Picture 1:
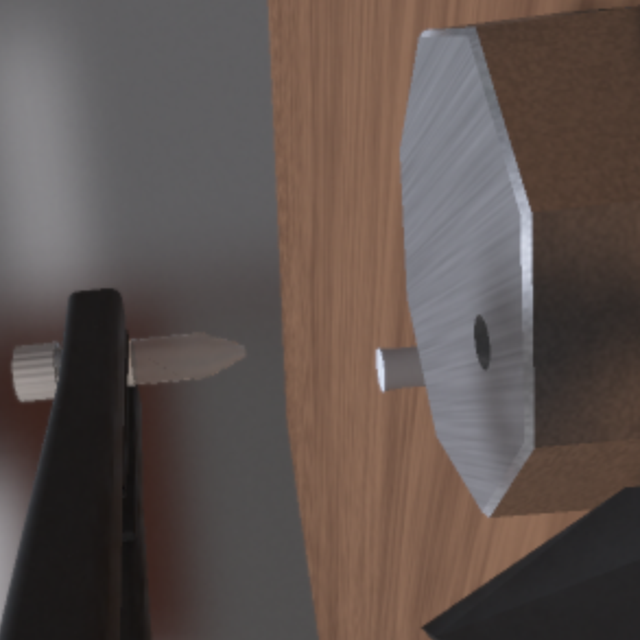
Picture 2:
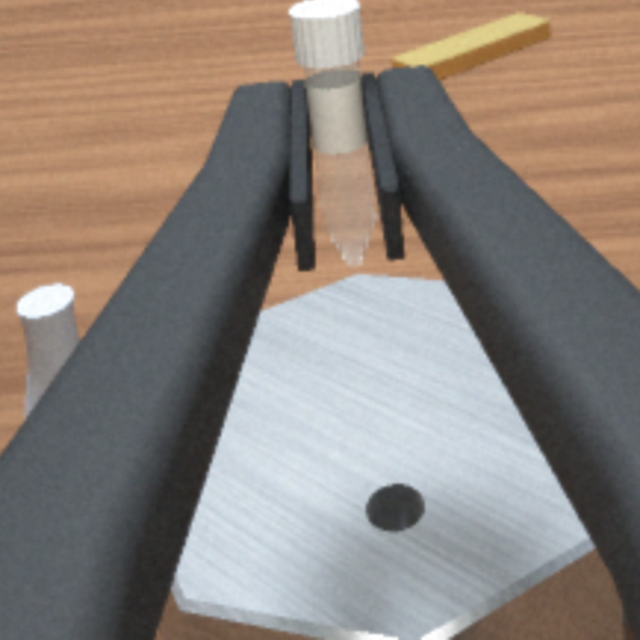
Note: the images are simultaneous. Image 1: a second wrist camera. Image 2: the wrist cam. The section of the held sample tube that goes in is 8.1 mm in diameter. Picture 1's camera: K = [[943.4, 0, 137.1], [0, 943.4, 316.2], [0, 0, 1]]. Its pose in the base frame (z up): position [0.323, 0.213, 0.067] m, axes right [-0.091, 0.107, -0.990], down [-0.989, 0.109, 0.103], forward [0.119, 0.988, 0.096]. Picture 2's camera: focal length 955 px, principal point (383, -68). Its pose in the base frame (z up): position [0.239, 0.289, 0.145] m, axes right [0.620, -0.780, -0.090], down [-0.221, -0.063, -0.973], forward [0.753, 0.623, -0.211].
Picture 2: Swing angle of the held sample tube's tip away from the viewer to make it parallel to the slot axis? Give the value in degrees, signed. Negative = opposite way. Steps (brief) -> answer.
If it were straight, the held sample tube would be seen about 59° from end-on
It's seen about 59° from end-on
Its tail end leans 59 - 59 = 0°
Final answer: 0
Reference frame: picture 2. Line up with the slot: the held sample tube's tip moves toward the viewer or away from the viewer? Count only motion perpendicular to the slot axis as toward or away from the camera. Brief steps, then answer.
Picture 2: tip at (354, 263), slot at (395, 507)
Picture 1: tip at (245, 351), slot at (482, 342)
Let g be the gap along the axis, d the offset away from picture 2's camera, and s the offset to the right in picture 2
s ≈ -2.4 mm
In picture 2 it looks 32.5 mm out along the axis: 0.73 g + 0.68 d + 0.01 s = 32.5
In picture 1 it looks 39.1 mm out along the axis: 0.97 g + 0.18 d - 0.17 s = 39.1
Solving: g = 38.7 mm, d = 6.3 mm
Final answer: toward
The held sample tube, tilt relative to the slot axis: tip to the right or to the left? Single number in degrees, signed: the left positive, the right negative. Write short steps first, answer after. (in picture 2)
Tip at (354, 263)
30 mm back along its center line: (332, 78)
If it were straight, that would be at (334, 78)
The difference has a component of 1.9 px to the left
At about 6.84 px/mm, that's 1.9 / 6.84 = 0.3 mm
Its tail end leans asin(0.3 / 30) = 1° that way, so its tip points to the right
Final answer: -1
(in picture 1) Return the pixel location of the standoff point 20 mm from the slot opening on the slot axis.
(359, 354)
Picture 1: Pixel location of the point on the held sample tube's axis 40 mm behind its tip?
(23, 373)
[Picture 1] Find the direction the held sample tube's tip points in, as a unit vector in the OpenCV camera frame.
[0.99, -0.10, -0.11]
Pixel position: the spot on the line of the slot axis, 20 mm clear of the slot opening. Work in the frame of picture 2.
(383, 395)
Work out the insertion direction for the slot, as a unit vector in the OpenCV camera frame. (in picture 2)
[0.09, 0.97, 0.21]
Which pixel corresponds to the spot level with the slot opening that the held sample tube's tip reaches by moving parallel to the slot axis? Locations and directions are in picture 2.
(377, 479)
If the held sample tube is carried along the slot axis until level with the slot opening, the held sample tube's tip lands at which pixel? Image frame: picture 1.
(471, 328)
